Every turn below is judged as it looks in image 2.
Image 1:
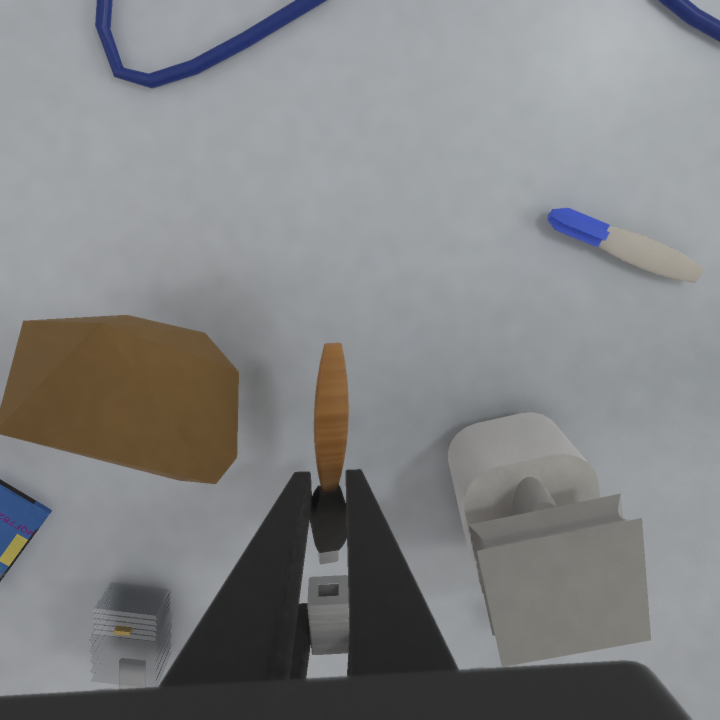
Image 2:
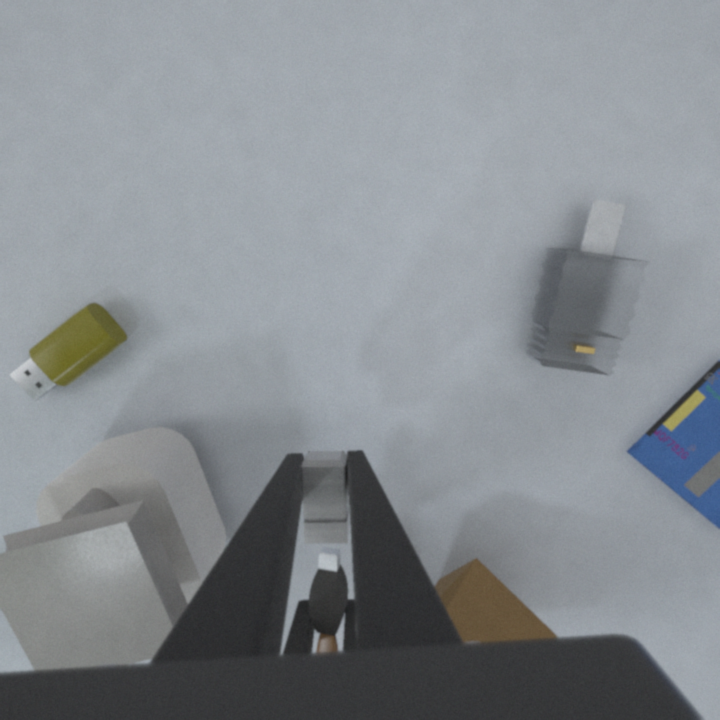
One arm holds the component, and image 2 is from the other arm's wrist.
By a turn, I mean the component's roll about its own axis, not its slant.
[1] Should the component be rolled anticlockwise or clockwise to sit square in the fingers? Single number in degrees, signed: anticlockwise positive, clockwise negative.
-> 11

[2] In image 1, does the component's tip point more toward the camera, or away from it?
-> Away
